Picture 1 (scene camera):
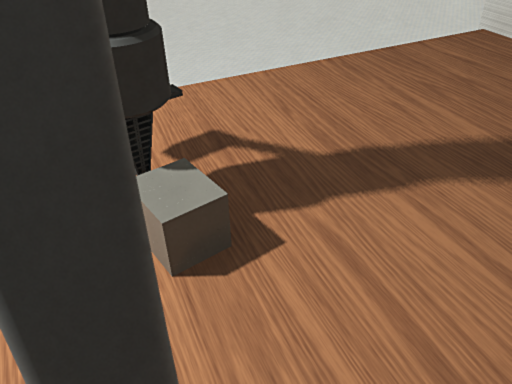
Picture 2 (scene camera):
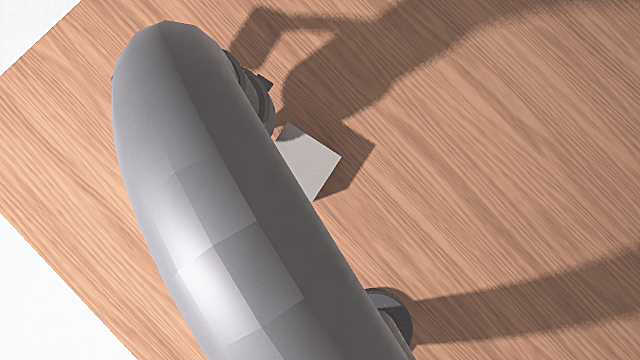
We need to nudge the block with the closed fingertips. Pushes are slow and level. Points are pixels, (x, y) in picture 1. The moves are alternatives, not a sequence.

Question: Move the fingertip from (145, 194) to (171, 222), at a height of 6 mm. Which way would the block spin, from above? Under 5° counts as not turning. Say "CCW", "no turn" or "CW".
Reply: no turn

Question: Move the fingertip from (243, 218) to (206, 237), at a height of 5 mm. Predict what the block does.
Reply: It slides, and turns clockwise by about 15° (seen from above).

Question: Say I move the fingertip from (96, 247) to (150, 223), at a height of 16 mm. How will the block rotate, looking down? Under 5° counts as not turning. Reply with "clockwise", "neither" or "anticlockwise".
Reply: clockwise

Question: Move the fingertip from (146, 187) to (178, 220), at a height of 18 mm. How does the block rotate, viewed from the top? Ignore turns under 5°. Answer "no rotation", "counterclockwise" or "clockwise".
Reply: no rotation

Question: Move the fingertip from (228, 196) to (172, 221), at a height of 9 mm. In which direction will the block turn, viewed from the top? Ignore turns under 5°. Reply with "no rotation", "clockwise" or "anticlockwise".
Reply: anticlockwise

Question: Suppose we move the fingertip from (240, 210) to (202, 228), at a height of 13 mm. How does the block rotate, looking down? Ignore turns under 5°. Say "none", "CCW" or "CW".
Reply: CW

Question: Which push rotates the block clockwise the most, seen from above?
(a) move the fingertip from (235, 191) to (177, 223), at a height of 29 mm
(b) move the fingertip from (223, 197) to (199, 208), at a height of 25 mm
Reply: (a)

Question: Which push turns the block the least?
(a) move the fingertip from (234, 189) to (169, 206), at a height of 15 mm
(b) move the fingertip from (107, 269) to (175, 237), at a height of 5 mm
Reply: (b)
